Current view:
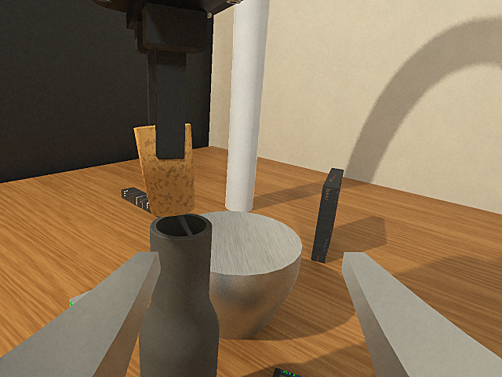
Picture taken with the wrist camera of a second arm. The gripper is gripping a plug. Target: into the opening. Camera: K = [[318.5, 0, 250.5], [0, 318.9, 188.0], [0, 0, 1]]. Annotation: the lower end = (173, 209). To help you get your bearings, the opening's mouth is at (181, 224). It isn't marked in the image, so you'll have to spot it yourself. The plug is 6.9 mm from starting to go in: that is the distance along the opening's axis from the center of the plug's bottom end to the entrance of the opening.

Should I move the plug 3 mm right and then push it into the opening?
Not yet. Swing the plug's tail end 7° right and 6° closer to the camera, pivoting on its lower end. Then make that move, and slide it straight in.
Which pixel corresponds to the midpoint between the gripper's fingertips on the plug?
(164, 149)
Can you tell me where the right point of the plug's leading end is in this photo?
(194, 206)
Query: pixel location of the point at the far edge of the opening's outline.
(181, 214)
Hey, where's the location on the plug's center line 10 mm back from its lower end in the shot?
(170, 185)
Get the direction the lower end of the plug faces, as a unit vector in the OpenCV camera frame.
[0.06, 0.96, 0.26]
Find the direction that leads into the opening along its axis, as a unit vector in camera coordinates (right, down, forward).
[-0.08, 0.94, 0.32]
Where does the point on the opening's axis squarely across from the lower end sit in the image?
(181, 209)
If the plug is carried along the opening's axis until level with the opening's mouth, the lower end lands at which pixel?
(173, 224)
